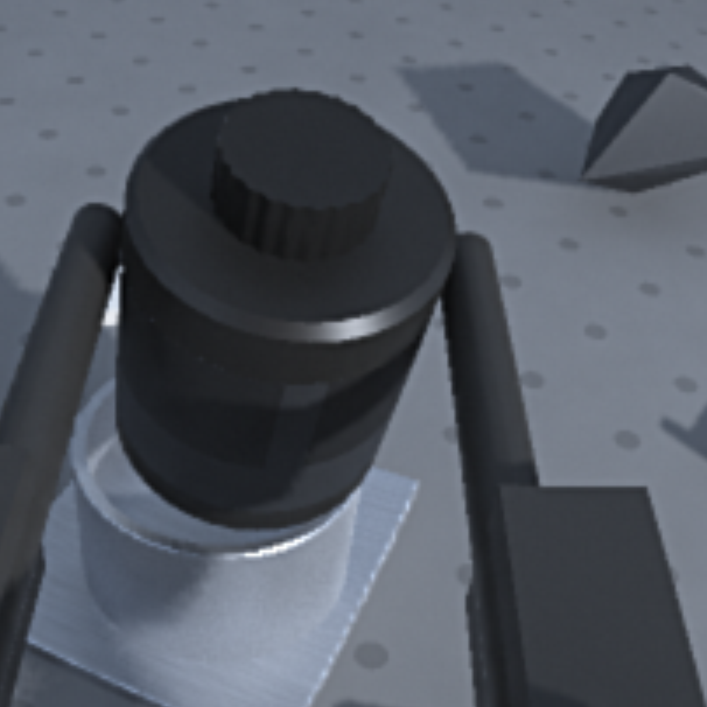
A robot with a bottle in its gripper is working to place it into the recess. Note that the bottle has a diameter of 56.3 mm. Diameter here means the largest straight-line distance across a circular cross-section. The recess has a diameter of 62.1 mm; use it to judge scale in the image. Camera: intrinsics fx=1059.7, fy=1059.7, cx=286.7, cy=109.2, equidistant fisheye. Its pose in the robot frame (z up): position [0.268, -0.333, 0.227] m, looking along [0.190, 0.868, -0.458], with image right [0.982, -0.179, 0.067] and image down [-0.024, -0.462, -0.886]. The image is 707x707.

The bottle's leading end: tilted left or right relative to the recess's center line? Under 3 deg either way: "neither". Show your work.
Leading end at (247,417)
50 mm back along its center line: (280,265)
If it were straight, that would be at (259,223)
The difference has a component of 21.7 px right
At about 5.53 px/mm, that's 21.7 / 5.53 = 3.9 mm
Its rear end leans asin(3.9 / 50) = 4° that way, so its leading end points left
Final answer: Left
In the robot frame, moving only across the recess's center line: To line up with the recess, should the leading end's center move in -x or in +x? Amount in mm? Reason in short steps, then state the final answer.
Move right ≈ -6.2 mm, along [0.98, -0.17, 0.00]
Move away from the camera ≈ 12.1 mm, along [0.17, 0.98, 0.00]
x: -6.2 × 0.98 + 12.1 × 0.17 = -4.0 mm
Final answer: -x, 4.0 mm
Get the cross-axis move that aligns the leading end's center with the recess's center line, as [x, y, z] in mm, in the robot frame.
[-4.0, 13.0, 0.0]
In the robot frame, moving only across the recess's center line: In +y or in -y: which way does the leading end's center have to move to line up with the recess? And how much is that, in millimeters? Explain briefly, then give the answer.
Move right ≈ -6.2 mm, along [0.98, -0.17, 0.00]
Move away from the camera ≈ 12.1 mm, along [0.17, 0.98, 0.00]
y: -6.2 × -0.17 + 12.1 × 0.98 = 12.9 mm
Final answer: +y, 12.9 mm
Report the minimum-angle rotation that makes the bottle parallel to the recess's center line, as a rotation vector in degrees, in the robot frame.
[-14, -2, 0]
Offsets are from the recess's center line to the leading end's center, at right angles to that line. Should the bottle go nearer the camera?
No
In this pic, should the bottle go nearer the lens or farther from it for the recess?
Farther
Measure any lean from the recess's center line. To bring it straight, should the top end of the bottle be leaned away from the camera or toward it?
Lean it 13 degrees away from the camera.
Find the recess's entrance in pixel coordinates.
(218,442)
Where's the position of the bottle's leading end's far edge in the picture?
(253,322)
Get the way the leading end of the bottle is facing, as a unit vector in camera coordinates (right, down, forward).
[-0.14, 0.75, 0.64]
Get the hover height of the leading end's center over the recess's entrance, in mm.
20.4 mm
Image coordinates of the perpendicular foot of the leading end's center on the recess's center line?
(220,378)
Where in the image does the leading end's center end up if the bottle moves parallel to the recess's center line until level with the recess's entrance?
(243,482)
